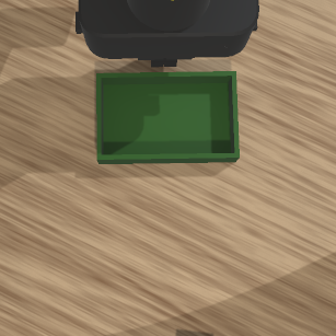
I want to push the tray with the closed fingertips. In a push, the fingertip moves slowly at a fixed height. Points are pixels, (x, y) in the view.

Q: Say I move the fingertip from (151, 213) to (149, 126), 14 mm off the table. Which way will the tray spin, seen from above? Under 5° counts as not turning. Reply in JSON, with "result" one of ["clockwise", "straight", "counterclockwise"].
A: {"result": "clockwise"}
